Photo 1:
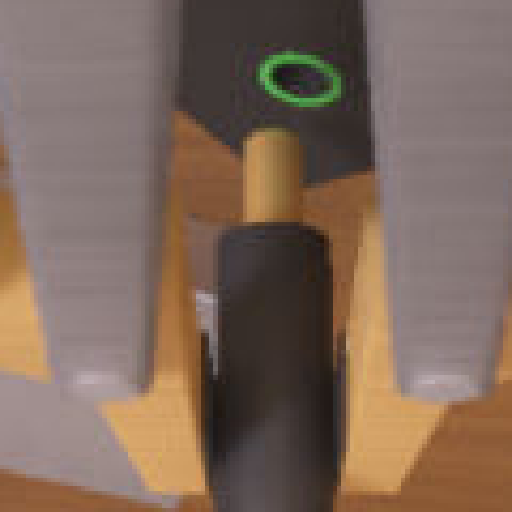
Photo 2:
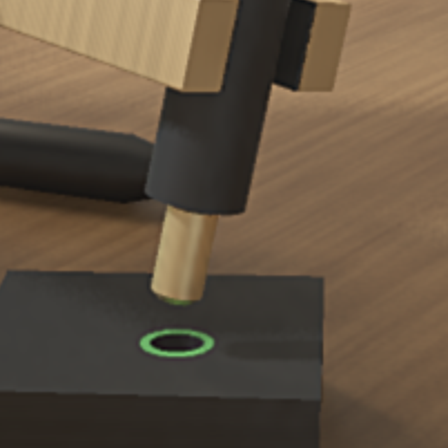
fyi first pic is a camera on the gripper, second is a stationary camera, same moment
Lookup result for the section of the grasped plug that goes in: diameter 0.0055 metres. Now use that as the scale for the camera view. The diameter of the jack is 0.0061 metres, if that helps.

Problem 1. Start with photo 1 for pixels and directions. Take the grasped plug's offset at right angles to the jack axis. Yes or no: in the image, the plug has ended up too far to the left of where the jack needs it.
Yes
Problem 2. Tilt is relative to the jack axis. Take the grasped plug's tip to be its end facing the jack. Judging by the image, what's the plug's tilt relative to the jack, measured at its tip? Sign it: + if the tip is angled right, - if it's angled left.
-11°
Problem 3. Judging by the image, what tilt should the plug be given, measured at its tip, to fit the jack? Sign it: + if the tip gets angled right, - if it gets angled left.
11°
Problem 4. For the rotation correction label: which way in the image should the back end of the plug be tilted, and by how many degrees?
Left, 11°
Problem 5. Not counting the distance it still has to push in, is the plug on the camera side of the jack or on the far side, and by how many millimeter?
On the far side, 1.5 mm.
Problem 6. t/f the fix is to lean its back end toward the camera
true
